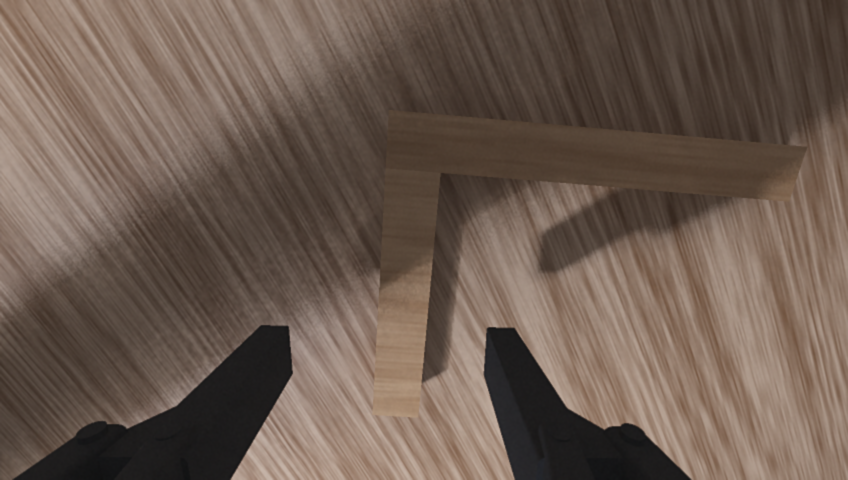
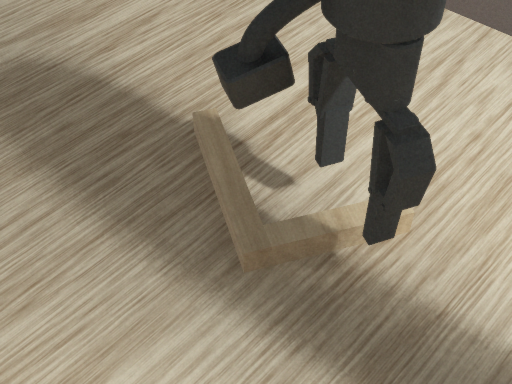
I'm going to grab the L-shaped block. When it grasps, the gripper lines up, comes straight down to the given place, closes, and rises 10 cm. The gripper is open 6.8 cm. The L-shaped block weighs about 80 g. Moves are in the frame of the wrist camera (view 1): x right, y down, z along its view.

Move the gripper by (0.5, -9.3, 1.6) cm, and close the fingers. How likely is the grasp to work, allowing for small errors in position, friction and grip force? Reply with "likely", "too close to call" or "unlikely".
unlikely

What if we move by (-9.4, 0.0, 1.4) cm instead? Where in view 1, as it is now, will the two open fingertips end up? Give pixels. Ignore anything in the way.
(64, 338) and (239, 340)

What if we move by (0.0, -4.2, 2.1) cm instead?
(311, 230) and (475, 233)

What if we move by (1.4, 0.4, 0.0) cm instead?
(330, 361) and (524, 363)
